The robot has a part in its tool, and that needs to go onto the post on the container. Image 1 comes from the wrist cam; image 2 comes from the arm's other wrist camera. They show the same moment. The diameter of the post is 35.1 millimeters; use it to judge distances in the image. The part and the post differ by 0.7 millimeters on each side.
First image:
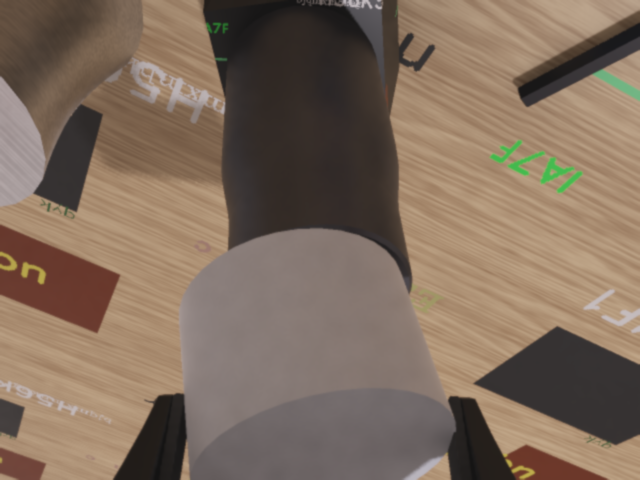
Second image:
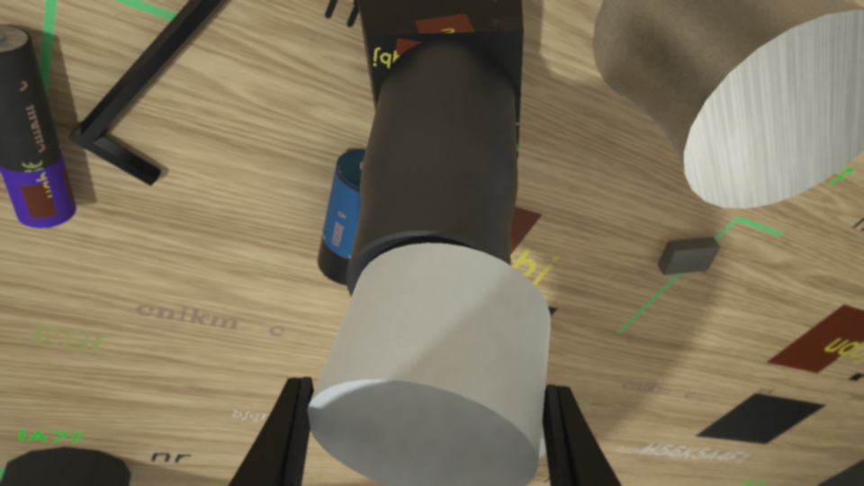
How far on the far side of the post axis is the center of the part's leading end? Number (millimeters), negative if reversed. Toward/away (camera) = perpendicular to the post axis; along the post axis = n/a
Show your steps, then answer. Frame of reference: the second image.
The second image: leading end at (451, 312), post at (428, 291)
The first image: leading end at (293, 307), post at (320, 292)
Let g be the gap along the axis, d the offset away from the second image's camera, and s the offset to the right in the second image
s ≈ 5.2 mm
In the second image it looks 3.9 mm out along the axis: 0.77 g + 0.63 d - 0.02 s = 3.9
In the first image it looks 2.1 mm out along the axis: 0.78 g - 0.63 d - 0.03 s = 2.1
Solving: g = 4.0 mm, d = 1.4 mm
Final answer: 1.4
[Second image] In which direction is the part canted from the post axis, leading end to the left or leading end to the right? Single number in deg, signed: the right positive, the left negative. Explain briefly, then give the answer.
Leading end at (451, 312)
30 mm back along its center line: (419, 446)
If it were straight, that would be at (442, 450)
The difference has a component of 22.9 px to the left
At about 5.76 px/mm, that's 22.9 / 5.76 = 4.0 mm
Its back end leans asin(4.0 / 30) = 8° that way, so its leading end points to the right
Final answer: 8
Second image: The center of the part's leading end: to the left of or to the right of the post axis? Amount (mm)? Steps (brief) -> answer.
Leading end at (451, 312), post at (428, 291)
Gap along the axis ≈ 4.0 mm
Pushed straight on, it lands at (452, 297)
Its miss has a component of 24.3 px to the right
Scale that way ≈ 4.72 px/mm
Offset = 24.3 / 4.72 = 5.1 mm
Final answer: 5.1 mm right
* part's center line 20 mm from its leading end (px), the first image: (313, 403)
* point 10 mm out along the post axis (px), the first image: (323, 336)
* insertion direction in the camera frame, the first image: [-0.06, -0.72, 0.69]
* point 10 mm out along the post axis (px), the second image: (424, 330)
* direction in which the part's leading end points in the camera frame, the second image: [0.21, -0.69, 0.69]
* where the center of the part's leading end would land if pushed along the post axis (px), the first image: (292, 289)
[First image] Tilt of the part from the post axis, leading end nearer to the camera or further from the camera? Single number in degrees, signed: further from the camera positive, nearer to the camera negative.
-1
